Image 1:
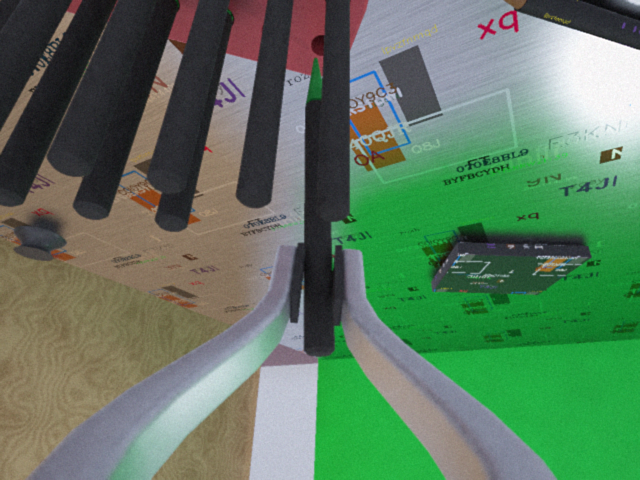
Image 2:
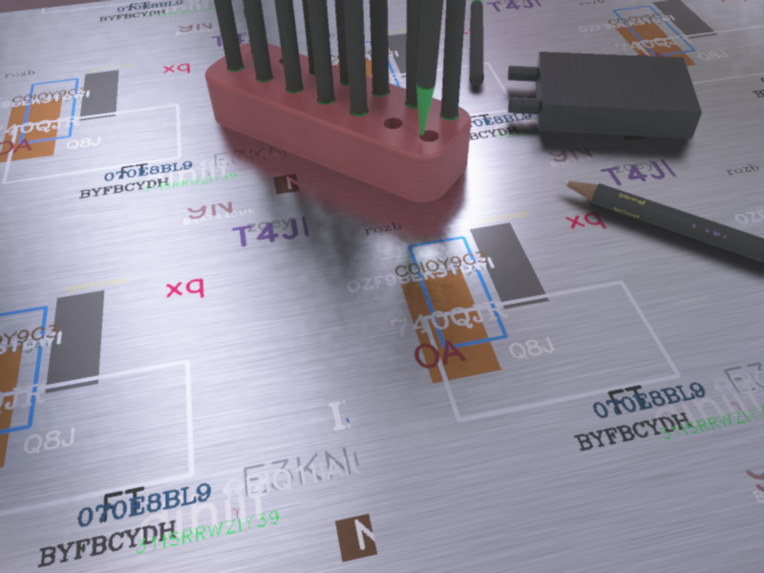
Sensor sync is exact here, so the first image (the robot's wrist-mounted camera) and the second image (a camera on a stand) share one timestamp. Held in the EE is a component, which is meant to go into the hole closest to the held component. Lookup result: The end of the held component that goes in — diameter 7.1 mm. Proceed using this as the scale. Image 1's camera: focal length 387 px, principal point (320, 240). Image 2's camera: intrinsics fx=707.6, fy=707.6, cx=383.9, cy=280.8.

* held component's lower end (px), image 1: (315, 59)
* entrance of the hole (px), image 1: (322, 45)
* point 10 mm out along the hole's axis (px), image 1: (321, 65)
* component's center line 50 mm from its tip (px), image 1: (317, 175)
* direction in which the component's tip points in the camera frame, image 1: [-0.01, -0.89, 0.46]
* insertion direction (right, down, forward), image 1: [0.04, -0.89, 0.46]
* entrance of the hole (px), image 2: (429, 136)
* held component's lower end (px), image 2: (421, 134)
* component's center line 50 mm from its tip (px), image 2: (431, 15)
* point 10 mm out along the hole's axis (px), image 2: (429, 114)
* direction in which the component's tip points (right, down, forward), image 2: [-0.03, 0.67, 0.74]
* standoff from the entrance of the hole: 2.8 mm
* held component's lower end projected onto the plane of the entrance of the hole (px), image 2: (421, 139)
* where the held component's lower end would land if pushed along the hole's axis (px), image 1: (316, 54)

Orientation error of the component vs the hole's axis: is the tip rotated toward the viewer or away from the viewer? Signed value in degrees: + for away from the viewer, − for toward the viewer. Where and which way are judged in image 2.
+0.6

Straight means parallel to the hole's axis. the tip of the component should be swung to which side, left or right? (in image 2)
right

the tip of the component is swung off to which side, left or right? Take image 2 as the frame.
left

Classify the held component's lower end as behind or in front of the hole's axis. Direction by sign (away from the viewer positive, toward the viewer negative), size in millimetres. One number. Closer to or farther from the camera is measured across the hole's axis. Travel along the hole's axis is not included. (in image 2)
-2.7
